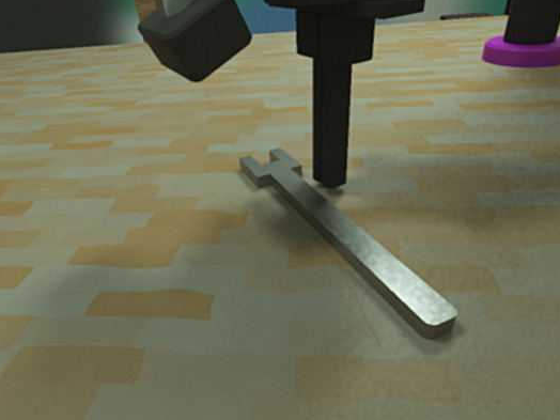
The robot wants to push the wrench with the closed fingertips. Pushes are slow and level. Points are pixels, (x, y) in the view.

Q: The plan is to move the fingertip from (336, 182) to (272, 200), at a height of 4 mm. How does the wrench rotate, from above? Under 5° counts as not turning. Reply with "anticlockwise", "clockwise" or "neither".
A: anticlockwise
